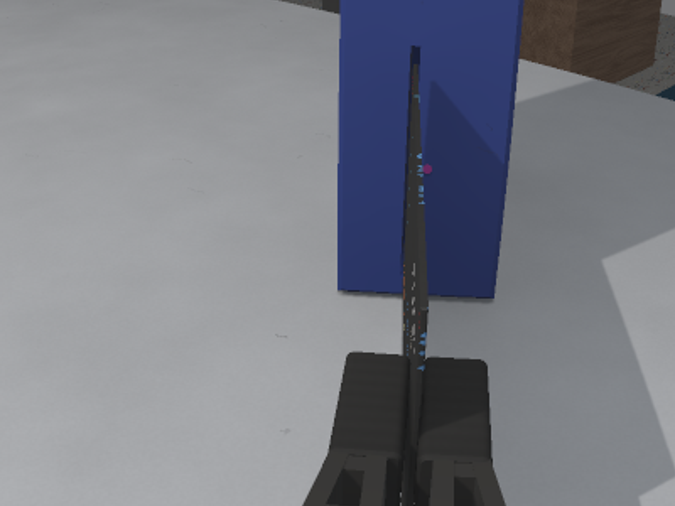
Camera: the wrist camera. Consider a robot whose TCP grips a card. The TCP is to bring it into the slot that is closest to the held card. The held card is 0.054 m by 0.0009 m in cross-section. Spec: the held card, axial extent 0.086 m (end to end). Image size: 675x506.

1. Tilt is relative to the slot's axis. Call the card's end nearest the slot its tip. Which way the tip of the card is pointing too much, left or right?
It points too much to the left.
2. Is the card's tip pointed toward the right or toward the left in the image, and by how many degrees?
Toward the left, 2°
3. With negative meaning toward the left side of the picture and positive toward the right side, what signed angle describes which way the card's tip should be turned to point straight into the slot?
+2°
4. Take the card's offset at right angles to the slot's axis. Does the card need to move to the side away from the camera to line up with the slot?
No
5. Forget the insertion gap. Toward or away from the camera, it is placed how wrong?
Too far away from the camera
